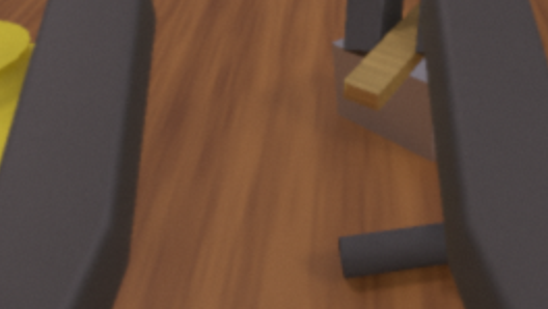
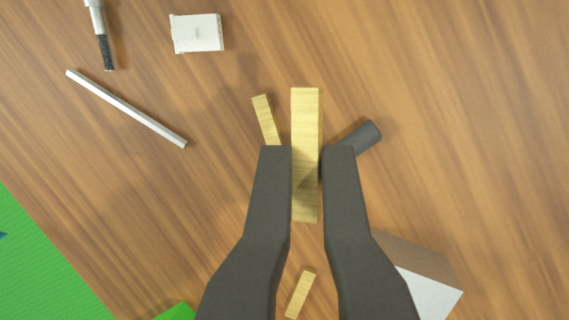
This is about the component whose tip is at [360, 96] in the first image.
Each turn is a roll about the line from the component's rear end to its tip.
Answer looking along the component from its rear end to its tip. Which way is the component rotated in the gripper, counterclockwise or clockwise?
Counterclockwise
